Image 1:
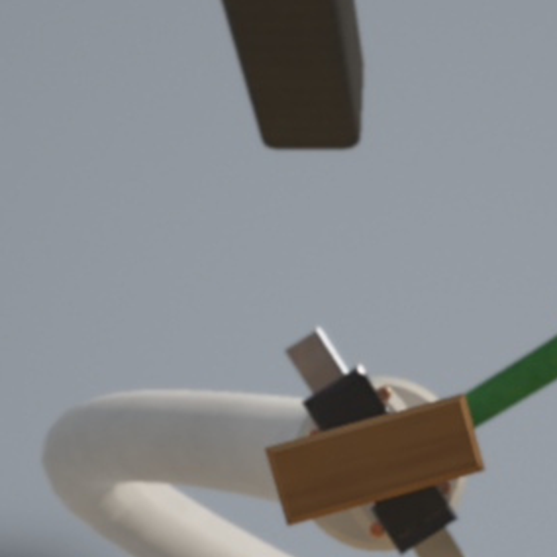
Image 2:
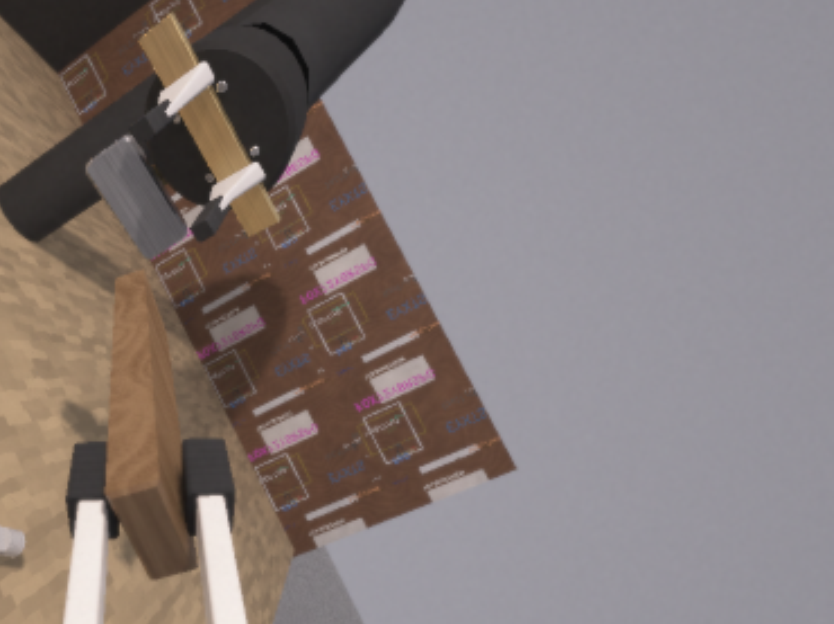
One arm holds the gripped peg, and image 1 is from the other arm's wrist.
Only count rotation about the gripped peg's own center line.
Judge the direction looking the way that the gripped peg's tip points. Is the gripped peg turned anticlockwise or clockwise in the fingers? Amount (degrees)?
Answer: 17° anticlockwise

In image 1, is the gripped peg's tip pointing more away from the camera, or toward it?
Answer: toward

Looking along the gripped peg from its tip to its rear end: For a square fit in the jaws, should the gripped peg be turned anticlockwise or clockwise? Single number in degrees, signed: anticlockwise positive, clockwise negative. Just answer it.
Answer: 17

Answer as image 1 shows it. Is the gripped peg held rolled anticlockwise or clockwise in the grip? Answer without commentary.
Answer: clockwise
